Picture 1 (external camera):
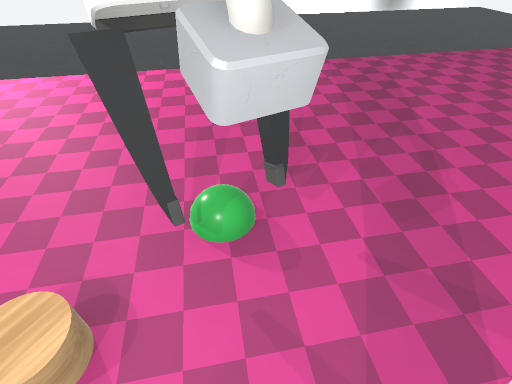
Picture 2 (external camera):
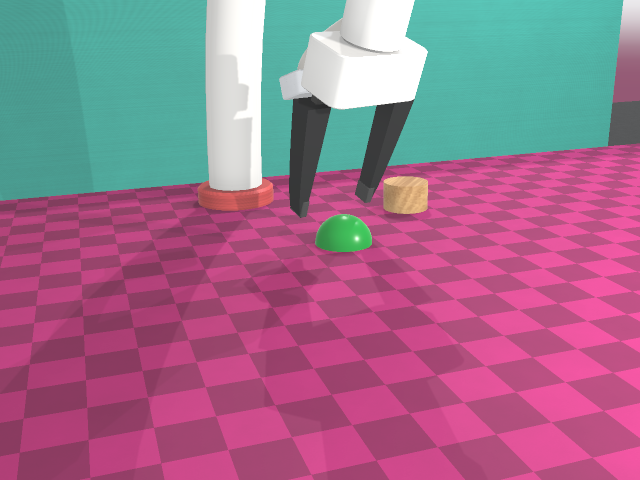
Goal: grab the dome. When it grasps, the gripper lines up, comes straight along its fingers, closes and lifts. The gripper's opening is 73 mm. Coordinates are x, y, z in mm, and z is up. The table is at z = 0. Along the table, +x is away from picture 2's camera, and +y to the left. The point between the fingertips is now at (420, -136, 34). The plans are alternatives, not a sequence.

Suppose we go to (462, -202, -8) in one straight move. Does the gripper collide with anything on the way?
Yes

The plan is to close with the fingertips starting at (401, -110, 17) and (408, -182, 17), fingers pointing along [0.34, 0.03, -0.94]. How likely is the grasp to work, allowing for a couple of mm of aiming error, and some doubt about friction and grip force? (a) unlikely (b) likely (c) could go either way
c

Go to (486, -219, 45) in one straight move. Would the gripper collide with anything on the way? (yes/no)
no

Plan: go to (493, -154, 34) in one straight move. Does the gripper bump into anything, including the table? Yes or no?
No
